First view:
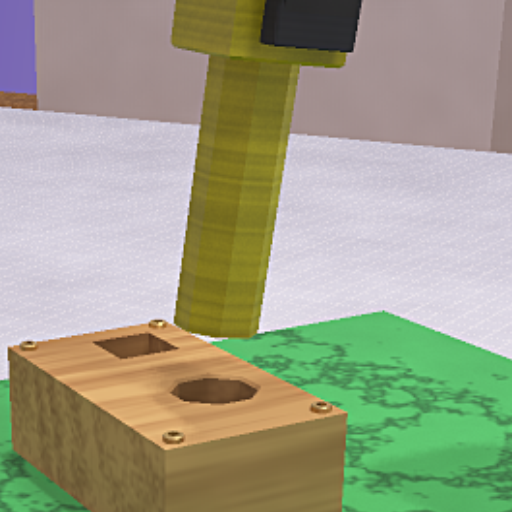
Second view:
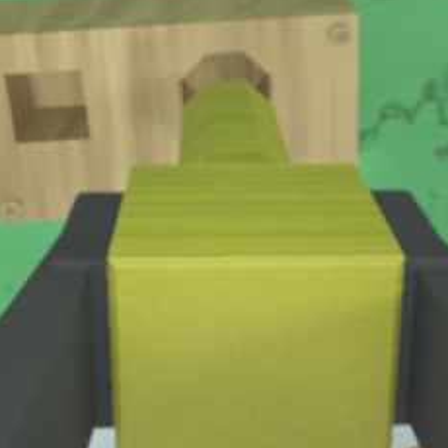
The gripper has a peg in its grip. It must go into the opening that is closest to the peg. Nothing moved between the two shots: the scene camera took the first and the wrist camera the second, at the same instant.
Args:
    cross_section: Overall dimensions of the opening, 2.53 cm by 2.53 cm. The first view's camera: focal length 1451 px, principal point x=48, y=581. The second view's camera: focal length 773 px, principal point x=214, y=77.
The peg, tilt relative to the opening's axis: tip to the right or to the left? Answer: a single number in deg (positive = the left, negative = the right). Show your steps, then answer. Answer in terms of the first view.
Tip at x=215, y=328
50 mm back along its center line: x=240, y=157
If it were straight, that would be at x=218, y=158
The difference has a component of 22.0 px to the right
At about 3.5 px/mm, that's 22.0 / 3.5 = 6.3 mm
Its tail end leans asin(6.3 / 50) = 7° that way, so its tip points to the left
Answer: 7
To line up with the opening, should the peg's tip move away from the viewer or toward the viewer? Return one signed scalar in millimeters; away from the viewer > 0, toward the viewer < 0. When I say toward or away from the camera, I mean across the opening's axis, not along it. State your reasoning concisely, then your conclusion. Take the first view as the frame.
The first view: tip at x=215, y=328, opening at x=213, y=388
The second view: tip at x=228, y=124, opening at x=226, y=96
Let g be the gap along the axis, d the offset away from the first view's camera, and s the offset to the right in the first view
s ≈ 0.2 mm
In the first view it looks 18.0 mm out along the axis: 0.95 g + 0.32 d = 18.0
In the second view it looks 0.0 mm across the axis (right is positive): -0.85 d + 0.52 s = 0.0
Solving: g = 18.9 mm, d = 0.1 mm
Answer: -0.1
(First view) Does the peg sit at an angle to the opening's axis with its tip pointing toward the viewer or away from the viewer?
Toward
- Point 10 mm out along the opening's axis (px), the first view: x=214, y=357
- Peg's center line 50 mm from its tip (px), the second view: x=235, y=198
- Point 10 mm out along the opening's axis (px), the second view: x=227, y=110
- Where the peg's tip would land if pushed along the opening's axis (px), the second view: x=226, y=95
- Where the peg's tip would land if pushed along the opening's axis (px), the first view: x=214, y=388
